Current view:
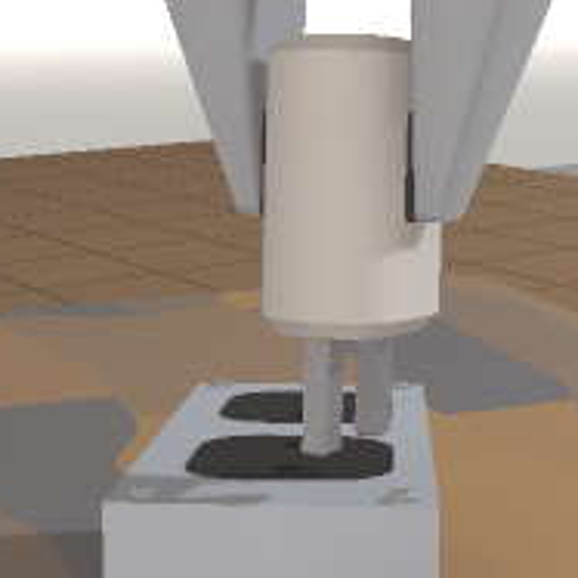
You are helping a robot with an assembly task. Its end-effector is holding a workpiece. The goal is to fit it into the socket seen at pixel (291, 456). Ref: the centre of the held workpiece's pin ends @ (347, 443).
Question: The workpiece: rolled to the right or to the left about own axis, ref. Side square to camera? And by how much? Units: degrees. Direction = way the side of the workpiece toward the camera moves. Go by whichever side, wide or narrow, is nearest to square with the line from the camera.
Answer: Left, 21°
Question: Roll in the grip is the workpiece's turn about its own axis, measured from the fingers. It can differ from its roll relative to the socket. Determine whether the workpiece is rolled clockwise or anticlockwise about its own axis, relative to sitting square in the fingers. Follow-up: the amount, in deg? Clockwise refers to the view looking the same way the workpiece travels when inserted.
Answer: Anticlockwise, 2°
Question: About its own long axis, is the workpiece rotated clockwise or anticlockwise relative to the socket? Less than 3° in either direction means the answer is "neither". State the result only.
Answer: Clockwise
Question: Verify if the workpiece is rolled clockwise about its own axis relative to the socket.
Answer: Yes
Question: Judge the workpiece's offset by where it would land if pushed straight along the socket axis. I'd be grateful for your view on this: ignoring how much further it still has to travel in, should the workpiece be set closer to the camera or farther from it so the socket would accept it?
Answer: farther
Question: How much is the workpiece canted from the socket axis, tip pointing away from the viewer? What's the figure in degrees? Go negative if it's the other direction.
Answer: -1
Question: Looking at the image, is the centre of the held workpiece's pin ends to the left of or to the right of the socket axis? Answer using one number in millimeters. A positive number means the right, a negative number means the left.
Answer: 9.4
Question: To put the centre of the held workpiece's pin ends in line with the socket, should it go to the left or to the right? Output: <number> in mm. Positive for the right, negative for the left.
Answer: -9.4
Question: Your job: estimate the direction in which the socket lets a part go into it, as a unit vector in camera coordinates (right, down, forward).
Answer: [0.00, 0.99, 0.11]
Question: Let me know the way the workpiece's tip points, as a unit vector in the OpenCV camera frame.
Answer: [-0.02, 0.99, 0.10]
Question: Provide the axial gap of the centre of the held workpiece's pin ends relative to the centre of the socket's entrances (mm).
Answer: 6.4 mm
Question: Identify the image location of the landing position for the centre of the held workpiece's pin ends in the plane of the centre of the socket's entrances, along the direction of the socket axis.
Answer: (347, 482)
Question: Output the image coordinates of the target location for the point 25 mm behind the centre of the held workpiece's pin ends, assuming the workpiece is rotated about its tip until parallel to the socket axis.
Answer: (348, 288)
